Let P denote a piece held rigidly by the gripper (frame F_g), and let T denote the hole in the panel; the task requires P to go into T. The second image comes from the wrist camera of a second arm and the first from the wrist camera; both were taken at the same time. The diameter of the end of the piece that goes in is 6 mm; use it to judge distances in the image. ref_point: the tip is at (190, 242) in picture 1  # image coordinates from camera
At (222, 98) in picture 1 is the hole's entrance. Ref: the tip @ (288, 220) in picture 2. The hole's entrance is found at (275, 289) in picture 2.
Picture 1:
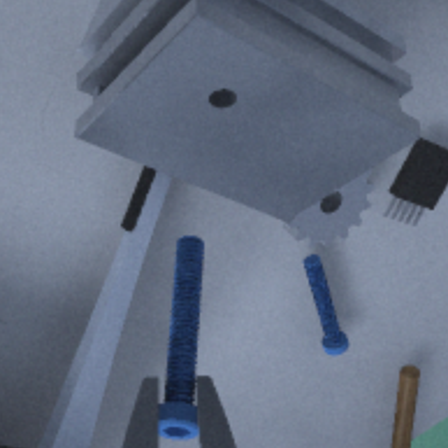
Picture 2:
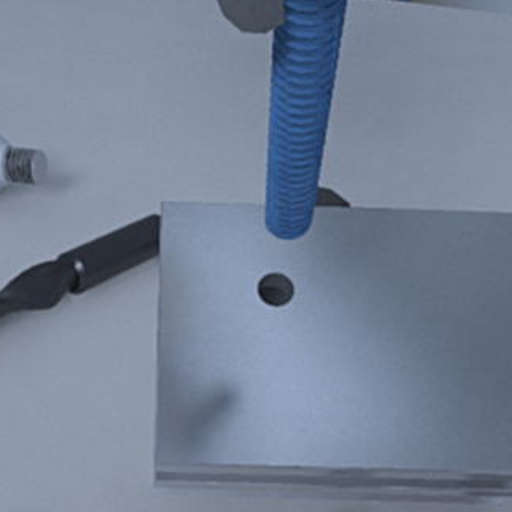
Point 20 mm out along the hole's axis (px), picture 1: (227, 173)
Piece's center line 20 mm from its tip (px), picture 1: (184, 326)
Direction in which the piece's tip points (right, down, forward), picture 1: [0.07, -0.86, 0.51]
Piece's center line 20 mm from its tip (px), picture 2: (300, 104)
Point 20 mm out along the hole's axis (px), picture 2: (298, 226)
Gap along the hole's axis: 35 mm
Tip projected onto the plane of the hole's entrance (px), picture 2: (251, 332)
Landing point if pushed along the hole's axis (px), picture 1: (186, 110)

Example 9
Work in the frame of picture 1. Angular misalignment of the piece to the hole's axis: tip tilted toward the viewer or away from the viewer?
Away

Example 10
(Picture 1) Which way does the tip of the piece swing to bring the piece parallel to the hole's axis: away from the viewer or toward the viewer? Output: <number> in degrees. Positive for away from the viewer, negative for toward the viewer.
-5

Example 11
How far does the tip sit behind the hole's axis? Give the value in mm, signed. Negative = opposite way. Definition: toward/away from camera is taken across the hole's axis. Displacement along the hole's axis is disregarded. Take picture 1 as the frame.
3

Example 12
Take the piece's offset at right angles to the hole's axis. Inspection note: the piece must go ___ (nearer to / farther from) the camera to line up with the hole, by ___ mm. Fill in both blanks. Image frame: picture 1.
Nearer to, 3 mm

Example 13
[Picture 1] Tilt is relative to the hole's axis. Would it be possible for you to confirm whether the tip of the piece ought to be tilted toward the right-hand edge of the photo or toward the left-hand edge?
It ought to be tilted toward the left-hand edge.

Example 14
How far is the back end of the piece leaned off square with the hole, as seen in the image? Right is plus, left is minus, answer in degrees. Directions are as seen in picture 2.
-7°

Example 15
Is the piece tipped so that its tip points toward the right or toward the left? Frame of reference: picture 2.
Its tip points toward the right.
